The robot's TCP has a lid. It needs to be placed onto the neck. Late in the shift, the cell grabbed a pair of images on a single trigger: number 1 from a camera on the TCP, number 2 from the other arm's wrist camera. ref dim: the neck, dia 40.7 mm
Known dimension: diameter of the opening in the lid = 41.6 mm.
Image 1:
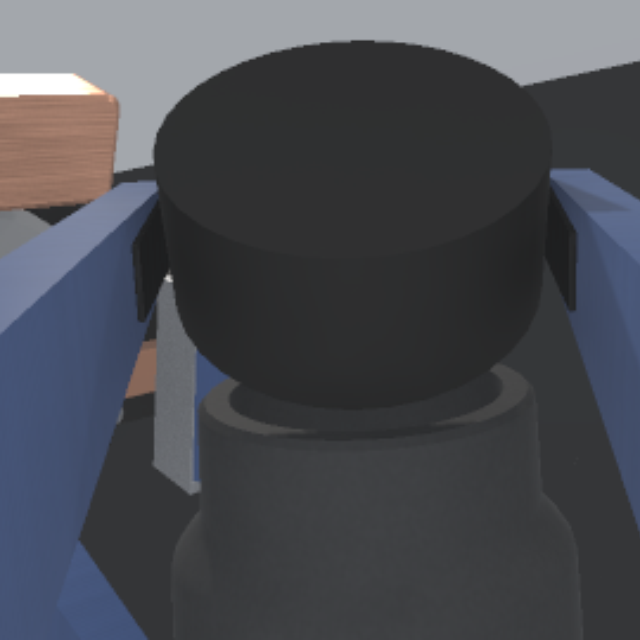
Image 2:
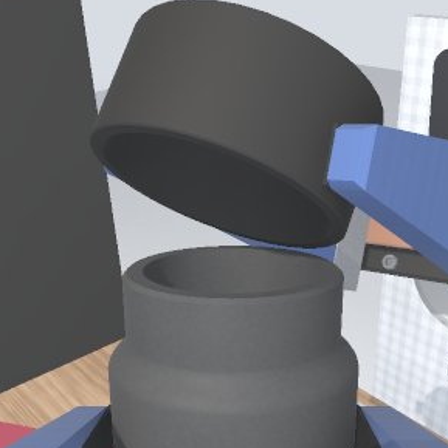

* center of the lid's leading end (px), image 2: [217, 195]
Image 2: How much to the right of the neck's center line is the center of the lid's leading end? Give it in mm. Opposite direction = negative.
-2.8
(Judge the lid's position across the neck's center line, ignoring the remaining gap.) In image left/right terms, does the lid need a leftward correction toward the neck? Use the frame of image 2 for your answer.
No
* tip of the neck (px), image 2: [233, 267]
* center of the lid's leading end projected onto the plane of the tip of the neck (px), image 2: [218, 272]
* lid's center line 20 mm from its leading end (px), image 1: [351, 135]
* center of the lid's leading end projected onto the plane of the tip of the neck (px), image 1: [363, 378]
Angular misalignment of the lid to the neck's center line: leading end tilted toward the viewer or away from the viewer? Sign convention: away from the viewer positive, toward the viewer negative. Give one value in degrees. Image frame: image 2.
-26
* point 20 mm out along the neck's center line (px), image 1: [357, 222]
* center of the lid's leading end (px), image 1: [357, 267]
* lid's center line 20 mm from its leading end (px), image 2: [255, 93]
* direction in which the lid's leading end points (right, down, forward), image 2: [-0.33, 0.93, -0.14]
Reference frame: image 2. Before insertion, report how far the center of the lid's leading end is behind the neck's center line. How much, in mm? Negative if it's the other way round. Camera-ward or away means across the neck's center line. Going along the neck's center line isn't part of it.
-3.5
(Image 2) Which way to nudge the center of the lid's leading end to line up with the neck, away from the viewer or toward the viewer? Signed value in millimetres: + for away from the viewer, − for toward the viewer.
3.5
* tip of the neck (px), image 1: [365, 387]
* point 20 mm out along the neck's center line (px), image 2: [232, 157]
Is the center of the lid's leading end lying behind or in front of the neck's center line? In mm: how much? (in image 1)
behind, 4.5 mm
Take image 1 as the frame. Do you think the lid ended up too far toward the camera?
No
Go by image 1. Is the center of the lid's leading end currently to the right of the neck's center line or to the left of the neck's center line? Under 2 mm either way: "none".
none
